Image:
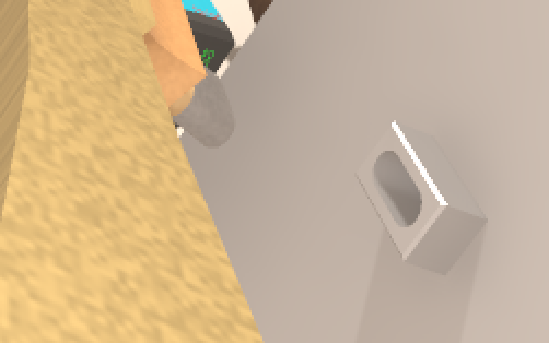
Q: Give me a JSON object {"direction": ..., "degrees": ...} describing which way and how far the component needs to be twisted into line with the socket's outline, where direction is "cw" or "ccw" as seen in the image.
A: {"direction": "ccw", "degrees": 4}
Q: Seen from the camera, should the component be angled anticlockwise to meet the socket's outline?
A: Yes
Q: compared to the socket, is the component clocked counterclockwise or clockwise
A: clockwise
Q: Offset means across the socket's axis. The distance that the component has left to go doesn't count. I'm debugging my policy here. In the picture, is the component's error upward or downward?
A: Upward
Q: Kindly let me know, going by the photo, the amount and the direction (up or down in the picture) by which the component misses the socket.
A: Up, 0.8 mm
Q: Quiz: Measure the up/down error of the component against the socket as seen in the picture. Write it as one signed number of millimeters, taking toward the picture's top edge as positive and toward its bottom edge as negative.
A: +0.8 mm
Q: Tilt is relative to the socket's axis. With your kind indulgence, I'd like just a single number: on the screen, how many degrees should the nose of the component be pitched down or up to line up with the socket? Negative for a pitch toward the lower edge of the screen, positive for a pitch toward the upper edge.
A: +14°
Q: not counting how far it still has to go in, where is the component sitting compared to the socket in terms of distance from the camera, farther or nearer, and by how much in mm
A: farther, 1.4 mm
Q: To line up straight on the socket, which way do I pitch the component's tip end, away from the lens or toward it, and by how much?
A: Toward the lens, 7°
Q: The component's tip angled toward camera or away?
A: away
